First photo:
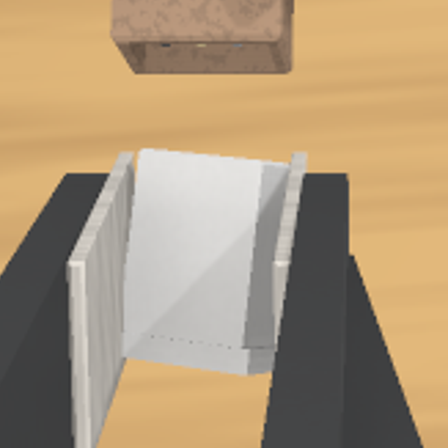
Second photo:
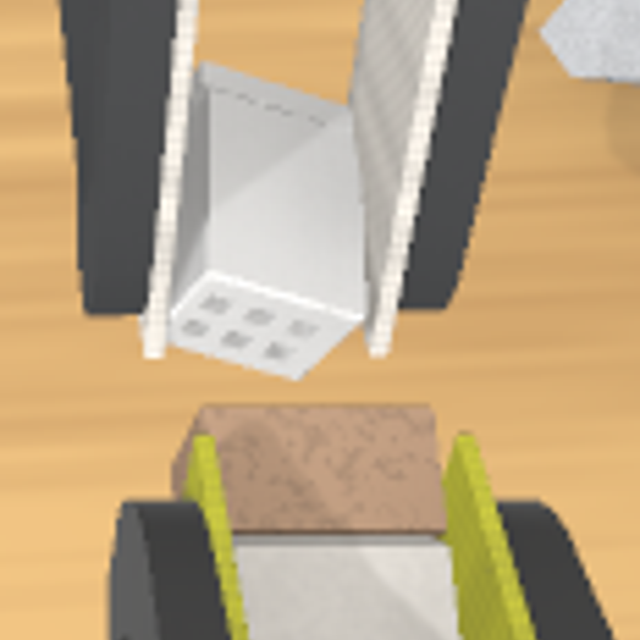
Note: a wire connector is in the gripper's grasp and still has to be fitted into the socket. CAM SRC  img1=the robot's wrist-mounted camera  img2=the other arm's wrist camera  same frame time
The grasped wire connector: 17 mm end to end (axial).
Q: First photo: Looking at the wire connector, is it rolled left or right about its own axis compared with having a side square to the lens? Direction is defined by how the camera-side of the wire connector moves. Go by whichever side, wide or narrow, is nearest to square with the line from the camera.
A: Left
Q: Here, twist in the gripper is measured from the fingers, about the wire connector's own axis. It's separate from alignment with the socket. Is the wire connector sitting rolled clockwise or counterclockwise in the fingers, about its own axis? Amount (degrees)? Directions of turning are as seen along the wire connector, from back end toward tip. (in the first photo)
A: Counterclockwise, 20 degrees
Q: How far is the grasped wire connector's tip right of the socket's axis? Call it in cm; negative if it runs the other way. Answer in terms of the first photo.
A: 0.2
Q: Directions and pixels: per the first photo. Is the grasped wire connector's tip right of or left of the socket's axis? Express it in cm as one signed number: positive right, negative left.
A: 0.2
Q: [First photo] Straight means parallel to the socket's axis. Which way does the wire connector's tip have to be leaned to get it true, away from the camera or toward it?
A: Away
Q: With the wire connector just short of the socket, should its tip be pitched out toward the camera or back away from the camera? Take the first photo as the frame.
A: Back away from the camera
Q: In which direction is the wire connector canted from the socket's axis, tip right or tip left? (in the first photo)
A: Right
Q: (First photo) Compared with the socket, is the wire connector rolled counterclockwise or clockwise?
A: Counterclockwise
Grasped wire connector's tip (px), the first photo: (222, 156)
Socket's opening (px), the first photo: (204, 58)
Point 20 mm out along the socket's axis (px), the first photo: (196, 301)
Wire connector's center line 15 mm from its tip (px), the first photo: (202, 339)
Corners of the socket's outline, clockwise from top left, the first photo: (127, 44), (267, 43), (276, 71), (144, 72)
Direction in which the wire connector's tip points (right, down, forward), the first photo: [0.10, -0.99, 0.10]
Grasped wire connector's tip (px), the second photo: (254, 330)
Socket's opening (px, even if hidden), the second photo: (295, 432)
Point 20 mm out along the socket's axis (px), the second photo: (270, 140)
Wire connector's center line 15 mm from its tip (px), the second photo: (254, 146)
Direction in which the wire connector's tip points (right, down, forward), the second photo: [-0.11, 0.84, -0.53]
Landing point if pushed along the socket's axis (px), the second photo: (264, 445)
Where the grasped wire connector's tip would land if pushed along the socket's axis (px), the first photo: (225, 66)
